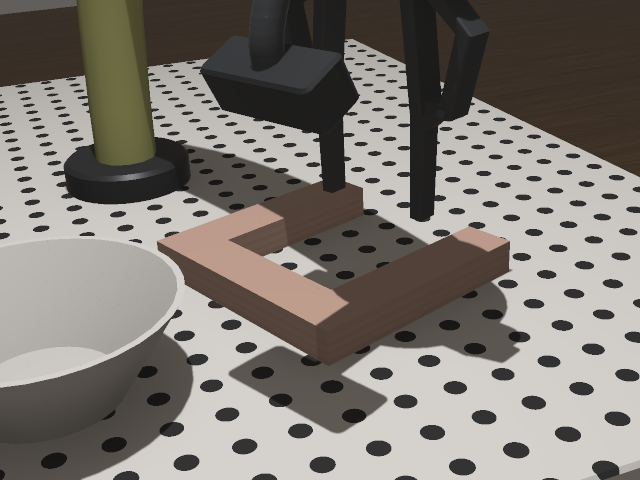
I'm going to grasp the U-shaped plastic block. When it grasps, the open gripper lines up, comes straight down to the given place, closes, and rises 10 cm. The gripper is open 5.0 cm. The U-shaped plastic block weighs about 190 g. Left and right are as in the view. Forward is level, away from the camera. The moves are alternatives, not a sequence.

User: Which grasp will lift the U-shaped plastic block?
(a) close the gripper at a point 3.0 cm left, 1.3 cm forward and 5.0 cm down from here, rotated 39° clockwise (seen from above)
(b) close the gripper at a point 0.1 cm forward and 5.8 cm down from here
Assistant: (b)

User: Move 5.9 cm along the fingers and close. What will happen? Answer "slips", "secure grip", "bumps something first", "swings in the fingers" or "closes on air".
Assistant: secure grip

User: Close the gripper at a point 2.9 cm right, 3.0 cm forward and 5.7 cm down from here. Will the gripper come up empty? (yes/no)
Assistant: no

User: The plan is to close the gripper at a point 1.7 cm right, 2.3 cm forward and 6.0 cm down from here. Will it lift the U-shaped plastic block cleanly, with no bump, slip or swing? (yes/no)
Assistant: yes

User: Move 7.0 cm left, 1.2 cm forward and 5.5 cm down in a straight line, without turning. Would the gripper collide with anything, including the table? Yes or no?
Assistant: Yes
